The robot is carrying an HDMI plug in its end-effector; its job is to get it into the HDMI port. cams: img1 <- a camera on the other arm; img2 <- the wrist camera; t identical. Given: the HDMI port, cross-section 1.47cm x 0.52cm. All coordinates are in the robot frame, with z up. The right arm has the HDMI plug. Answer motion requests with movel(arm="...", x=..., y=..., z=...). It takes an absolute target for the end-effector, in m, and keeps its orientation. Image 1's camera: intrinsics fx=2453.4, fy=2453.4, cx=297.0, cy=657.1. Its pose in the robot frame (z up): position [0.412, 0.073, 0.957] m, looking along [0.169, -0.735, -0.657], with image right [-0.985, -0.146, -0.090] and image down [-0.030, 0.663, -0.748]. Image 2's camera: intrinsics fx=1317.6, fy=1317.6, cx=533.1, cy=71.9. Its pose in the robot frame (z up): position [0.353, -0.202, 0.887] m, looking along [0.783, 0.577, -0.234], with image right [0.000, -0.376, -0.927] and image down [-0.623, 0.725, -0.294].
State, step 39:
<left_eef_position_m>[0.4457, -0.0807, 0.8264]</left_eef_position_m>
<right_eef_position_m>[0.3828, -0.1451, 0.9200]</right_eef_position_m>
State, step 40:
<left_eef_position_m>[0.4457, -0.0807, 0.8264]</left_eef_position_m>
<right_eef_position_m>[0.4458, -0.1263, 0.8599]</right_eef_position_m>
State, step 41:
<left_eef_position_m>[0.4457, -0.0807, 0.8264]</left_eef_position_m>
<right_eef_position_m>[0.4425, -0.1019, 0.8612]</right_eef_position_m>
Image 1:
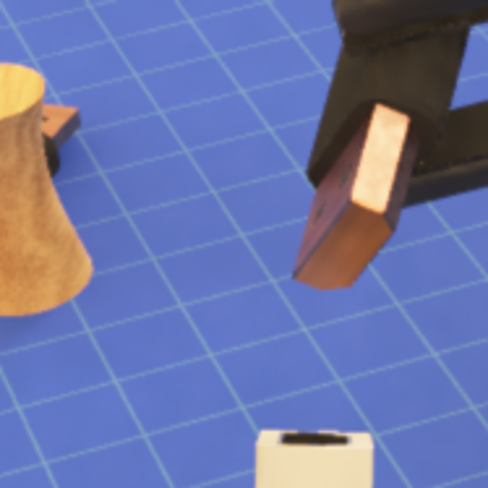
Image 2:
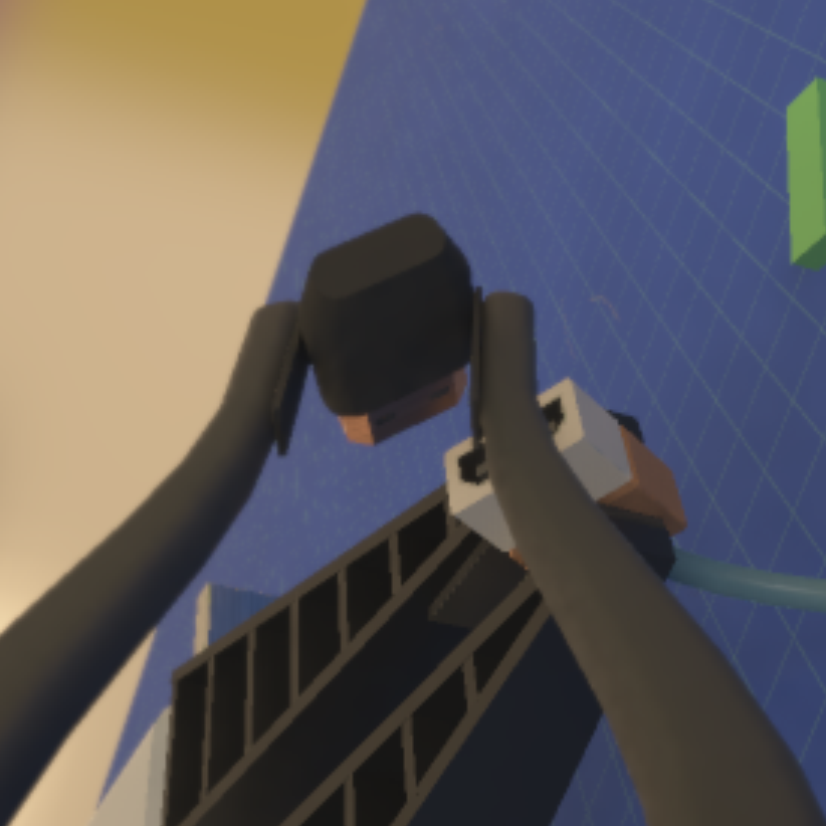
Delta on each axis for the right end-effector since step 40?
[-0.0033, 0.0244, 0.0013]
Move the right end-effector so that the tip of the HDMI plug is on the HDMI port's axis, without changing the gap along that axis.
movel(arm="right", x=0.4450, y=-0.1045, z=0.8596)
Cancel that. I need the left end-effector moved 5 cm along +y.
movel(arm="left", x=0.4457, y=-0.0307, z=0.8264)
